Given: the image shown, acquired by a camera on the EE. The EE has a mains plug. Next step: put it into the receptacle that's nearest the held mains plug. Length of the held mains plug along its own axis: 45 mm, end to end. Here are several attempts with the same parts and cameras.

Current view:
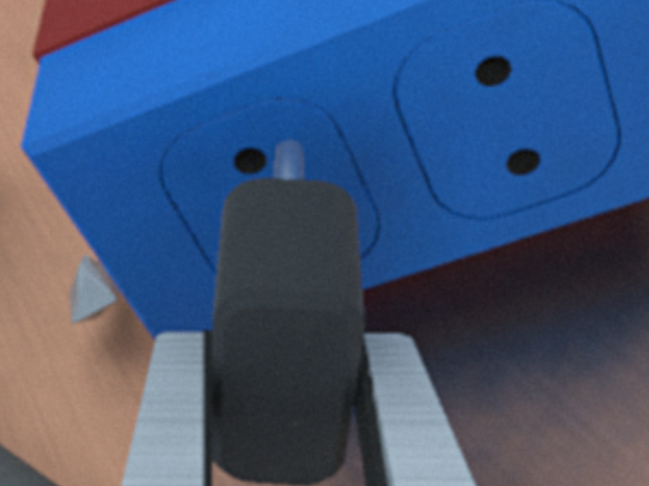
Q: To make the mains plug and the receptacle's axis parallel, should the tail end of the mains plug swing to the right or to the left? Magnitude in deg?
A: 4 deg right
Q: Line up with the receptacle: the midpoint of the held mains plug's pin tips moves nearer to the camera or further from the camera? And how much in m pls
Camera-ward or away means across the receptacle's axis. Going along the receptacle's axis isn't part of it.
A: 0.0044 m further
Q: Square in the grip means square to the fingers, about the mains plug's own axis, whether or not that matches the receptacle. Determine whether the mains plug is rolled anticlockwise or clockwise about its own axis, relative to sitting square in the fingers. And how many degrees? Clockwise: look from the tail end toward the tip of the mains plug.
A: 0 deg
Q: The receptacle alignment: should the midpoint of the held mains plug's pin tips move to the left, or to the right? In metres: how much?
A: 0.0024 m left
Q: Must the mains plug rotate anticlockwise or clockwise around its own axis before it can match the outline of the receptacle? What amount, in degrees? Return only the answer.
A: 25 deg anticlockwise

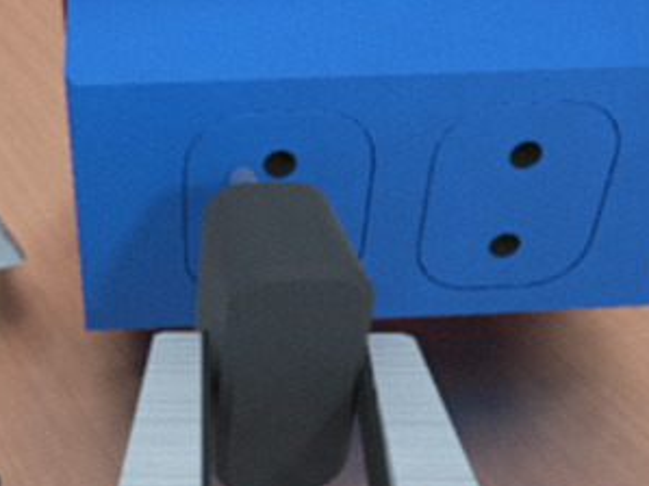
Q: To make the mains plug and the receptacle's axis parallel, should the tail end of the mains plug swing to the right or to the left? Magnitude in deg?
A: 5 deg left
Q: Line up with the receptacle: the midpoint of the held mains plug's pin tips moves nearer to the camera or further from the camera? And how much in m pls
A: 0.0004 m nearer
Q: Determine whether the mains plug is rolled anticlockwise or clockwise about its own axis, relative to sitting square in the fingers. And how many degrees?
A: 3 deg clockwise
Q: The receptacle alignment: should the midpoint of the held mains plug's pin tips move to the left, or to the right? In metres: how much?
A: 0.0072 m right
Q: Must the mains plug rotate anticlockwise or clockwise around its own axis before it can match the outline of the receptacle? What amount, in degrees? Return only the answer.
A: 4 deg anticlockwise
